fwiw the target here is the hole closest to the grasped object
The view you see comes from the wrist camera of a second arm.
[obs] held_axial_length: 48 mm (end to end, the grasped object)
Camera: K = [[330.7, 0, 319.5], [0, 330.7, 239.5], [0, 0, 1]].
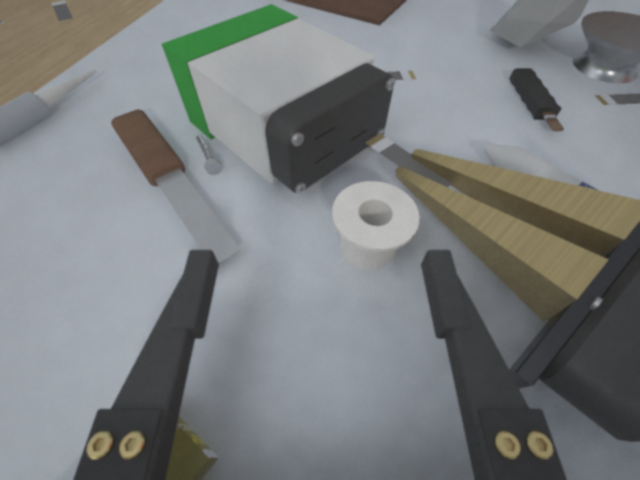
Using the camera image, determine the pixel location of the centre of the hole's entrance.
(359, 135)

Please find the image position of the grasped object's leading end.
(372, 138)

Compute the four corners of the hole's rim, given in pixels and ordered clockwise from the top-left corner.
(351, 139), (367, 128), (367, 131), (350, 141)

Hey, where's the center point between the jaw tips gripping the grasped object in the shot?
(405, 162)

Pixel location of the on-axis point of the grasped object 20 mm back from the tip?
(401, 157)

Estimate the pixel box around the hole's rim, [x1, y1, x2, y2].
[350, 128, 367, 141]

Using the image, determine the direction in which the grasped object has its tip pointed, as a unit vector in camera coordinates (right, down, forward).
[-0.67, -0.62, 0.41]

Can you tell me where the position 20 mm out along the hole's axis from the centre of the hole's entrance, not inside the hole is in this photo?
(387, 153)

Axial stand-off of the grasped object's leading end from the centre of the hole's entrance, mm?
7 mm

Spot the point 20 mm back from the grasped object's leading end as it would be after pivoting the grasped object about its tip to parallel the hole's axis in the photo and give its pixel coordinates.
(402, 156)

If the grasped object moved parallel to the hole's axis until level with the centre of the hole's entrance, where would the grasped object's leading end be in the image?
(363, 132)

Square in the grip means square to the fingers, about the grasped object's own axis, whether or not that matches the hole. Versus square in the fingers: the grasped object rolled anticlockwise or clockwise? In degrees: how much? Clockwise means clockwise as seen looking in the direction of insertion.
18° clockwise

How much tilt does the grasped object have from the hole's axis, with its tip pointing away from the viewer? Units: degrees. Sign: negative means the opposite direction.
1

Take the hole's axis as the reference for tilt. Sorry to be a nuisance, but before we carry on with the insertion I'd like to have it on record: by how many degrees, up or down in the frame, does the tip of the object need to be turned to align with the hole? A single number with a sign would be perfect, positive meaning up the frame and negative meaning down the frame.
-2°

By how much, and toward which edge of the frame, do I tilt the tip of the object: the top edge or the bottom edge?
2° toward the bottom edge
